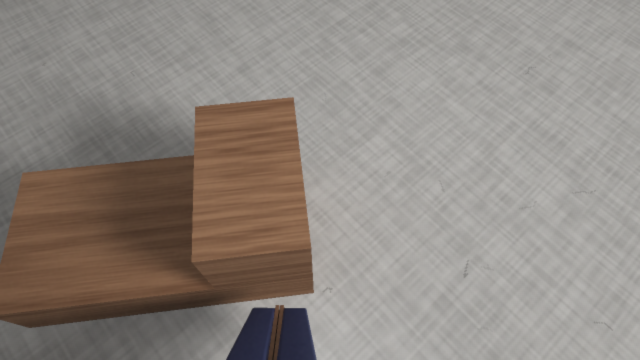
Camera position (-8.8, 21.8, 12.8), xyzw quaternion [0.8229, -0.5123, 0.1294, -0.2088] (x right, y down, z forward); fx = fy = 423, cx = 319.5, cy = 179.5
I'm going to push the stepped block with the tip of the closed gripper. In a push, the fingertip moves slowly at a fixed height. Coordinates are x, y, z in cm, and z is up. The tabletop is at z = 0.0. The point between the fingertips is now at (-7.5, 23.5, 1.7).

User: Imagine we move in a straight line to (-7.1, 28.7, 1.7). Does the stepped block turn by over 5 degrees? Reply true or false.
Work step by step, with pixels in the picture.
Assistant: The push goes from (280, 322) to (126, 224).
In the picture, it goes mostly left.
The center of mass is at (190, 222). Projected to the push's height, it's at (188, 218).
The push's line passes below the center of mass.
Pushing left, below the center of mass, turns it clockwise.
Answer: true

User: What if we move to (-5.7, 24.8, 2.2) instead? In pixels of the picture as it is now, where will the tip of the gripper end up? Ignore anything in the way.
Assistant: (268, 234)

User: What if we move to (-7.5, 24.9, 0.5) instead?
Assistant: (240, 307)

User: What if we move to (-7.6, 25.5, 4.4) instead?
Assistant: (179, 258)
